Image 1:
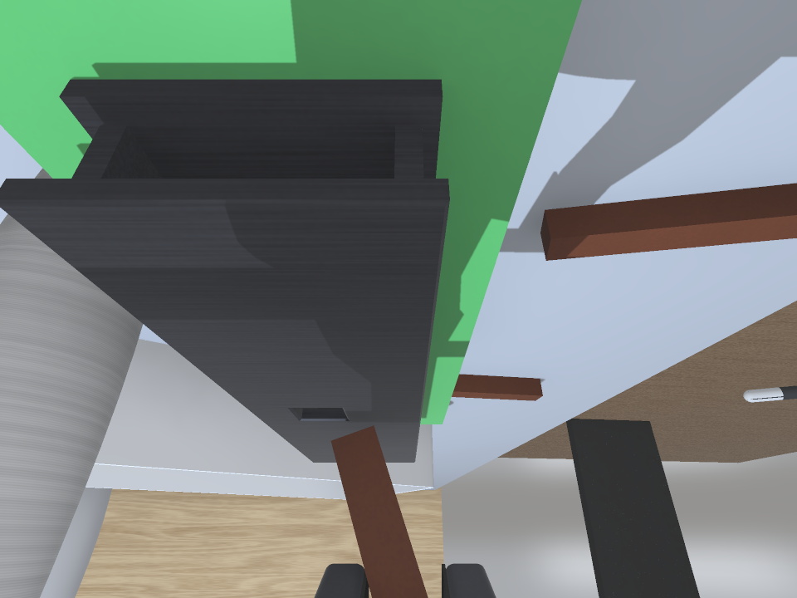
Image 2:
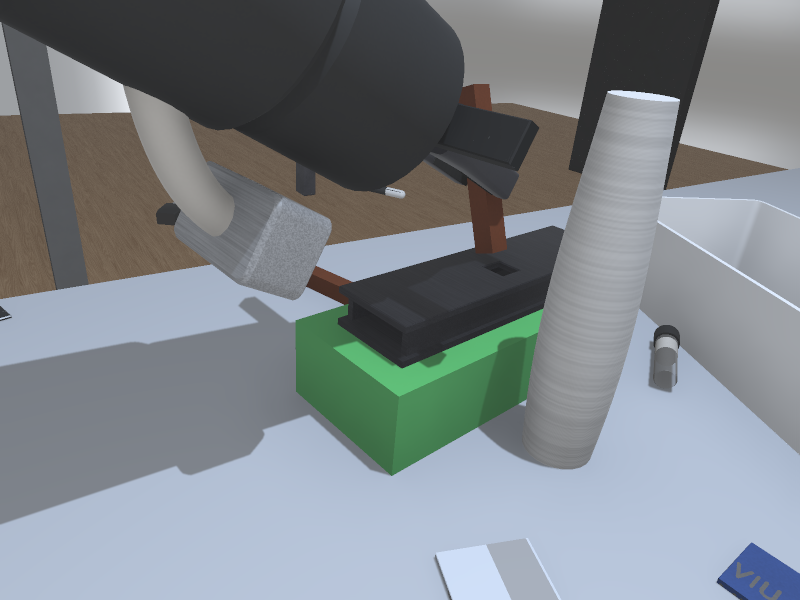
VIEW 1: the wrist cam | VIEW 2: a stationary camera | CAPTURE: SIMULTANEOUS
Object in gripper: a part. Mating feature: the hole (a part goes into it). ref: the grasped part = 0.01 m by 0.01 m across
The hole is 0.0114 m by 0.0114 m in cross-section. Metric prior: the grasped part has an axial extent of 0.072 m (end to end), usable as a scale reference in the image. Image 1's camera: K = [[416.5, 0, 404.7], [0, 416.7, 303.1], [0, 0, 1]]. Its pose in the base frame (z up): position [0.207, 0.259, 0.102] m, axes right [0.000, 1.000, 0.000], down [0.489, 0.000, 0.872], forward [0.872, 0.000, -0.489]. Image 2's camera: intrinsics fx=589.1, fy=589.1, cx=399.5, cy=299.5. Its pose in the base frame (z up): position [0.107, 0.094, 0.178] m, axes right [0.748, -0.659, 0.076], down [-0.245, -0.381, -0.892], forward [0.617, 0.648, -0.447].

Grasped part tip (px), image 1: [354, 437]
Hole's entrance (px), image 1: [320, 414]
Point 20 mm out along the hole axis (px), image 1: [310, 509]
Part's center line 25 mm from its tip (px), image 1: [388, 554]
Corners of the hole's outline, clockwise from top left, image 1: [290, 408], [341, 408], [347, 420], [301, 420]
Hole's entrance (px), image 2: [501, 268]
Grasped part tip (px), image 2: [491, 251]
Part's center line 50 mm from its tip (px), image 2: [478, 138]
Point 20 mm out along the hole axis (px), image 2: [508, 225]
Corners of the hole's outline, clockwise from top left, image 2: [483, 266], [499, 261], [519, 270], [502, 275]
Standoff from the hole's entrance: 4.8 mm
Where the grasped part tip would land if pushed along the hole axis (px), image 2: [489, 261]
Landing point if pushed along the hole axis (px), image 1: [356, 416]
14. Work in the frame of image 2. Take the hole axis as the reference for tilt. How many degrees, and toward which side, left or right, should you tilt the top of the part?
15 degrees, right
